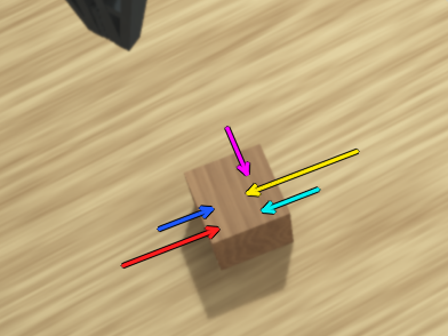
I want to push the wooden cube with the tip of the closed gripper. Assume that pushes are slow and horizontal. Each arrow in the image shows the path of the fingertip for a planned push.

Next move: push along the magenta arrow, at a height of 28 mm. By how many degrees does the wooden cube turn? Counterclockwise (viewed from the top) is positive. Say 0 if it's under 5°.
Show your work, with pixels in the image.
The push goes from [227, 128] to [246, 173].
In the image, it goes mostly down.
The center of mass is at [240, 208]. Projected to the push's height, it's at [238, 200].
The push's line passes right of the center of mass.
Pushing down, right of the center of mass, turns it clockwise.
Answer: -23
